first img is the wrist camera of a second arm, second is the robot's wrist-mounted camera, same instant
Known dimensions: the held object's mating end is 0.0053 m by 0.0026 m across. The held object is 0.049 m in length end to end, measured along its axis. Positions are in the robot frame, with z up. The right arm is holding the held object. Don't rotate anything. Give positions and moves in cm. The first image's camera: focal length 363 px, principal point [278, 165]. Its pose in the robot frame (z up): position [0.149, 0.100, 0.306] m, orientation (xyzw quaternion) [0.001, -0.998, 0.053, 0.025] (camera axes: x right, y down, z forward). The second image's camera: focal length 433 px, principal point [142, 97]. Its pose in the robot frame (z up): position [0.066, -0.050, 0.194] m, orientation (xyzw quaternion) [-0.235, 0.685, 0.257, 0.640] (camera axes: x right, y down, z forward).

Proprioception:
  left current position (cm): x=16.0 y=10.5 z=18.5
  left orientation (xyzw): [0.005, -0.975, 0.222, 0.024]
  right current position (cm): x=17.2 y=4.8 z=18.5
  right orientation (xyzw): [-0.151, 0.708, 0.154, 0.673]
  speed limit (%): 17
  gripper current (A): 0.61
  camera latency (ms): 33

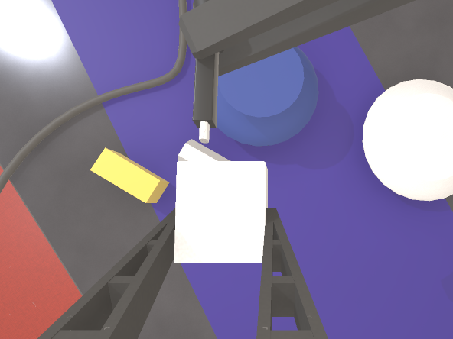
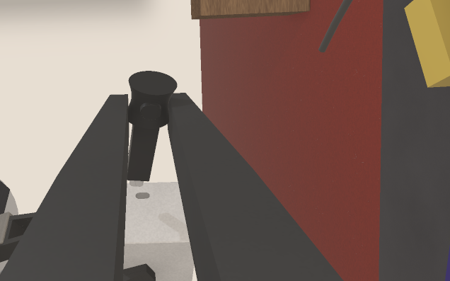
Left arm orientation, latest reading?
[0.005, -0.975, 0.222, 0.024]
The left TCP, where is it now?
x=16.0 y=10.5 z=18.5
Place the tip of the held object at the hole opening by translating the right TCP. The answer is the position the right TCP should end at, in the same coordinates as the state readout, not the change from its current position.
x=17.2 y=5.5 z=18.3
